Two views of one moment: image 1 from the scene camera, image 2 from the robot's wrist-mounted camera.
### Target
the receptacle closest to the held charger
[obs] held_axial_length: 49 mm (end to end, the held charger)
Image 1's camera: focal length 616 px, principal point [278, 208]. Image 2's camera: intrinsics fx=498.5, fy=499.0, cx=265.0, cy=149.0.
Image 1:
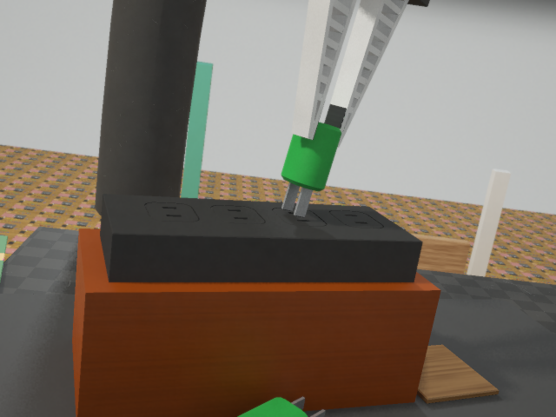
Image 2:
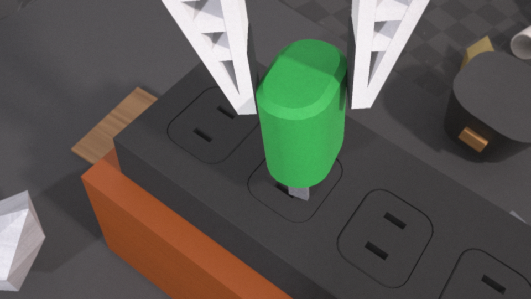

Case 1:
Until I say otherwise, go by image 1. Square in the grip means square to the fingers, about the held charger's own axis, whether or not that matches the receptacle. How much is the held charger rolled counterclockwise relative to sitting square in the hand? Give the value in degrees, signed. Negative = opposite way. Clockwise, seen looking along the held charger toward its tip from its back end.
-25

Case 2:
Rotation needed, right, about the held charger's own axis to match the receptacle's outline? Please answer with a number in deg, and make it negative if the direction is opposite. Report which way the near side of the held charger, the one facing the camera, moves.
-10

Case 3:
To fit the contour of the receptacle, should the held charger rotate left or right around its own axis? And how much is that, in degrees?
left, 10°

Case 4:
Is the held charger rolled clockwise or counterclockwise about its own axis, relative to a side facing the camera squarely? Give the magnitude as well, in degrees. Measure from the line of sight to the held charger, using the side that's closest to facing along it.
counterclockwise, 34°

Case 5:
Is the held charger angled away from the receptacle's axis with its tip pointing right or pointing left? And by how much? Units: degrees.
left, 8°

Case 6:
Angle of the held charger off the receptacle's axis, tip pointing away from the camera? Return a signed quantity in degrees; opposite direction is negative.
-9

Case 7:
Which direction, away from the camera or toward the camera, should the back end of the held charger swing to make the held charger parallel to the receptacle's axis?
toward

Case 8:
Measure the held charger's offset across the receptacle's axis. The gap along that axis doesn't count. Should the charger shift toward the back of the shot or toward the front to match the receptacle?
Toward the back

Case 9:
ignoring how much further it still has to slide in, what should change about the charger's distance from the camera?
make it farther

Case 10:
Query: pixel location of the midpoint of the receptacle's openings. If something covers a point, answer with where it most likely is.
[299, 216]

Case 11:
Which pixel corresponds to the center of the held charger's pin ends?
[292, 213]

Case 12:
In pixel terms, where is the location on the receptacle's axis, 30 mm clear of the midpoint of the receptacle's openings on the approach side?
[307, 161]

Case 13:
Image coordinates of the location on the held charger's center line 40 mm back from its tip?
[315, 140]

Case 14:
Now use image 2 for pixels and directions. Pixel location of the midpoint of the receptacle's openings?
[296, 176]

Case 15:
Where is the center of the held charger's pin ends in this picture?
[306, 180]

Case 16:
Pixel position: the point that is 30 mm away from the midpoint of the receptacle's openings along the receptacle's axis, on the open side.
[313, 121]

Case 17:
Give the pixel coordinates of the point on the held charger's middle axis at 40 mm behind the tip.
[303, 97]

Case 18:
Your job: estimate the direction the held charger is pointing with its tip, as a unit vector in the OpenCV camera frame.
[0.09, 0.59, 0.81]

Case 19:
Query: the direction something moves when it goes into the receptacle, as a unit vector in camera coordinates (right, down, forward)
[-0.11, 0.55, 0.83]

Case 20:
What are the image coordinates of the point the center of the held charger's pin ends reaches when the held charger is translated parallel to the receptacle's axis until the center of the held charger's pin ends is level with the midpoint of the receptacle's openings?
[306, 183]

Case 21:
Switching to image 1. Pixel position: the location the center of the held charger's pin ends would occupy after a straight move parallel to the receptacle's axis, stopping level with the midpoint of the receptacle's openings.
[292, 216]

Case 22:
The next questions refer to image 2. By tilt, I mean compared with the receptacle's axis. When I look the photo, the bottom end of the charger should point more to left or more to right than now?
left

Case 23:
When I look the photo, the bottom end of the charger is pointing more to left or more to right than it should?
right
